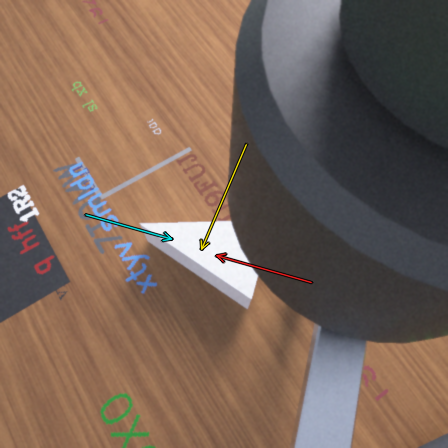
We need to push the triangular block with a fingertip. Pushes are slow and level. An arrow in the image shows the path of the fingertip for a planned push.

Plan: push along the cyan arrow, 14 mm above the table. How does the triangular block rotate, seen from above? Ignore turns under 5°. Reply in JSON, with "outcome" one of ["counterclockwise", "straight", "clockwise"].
{"outcome": "straight"}
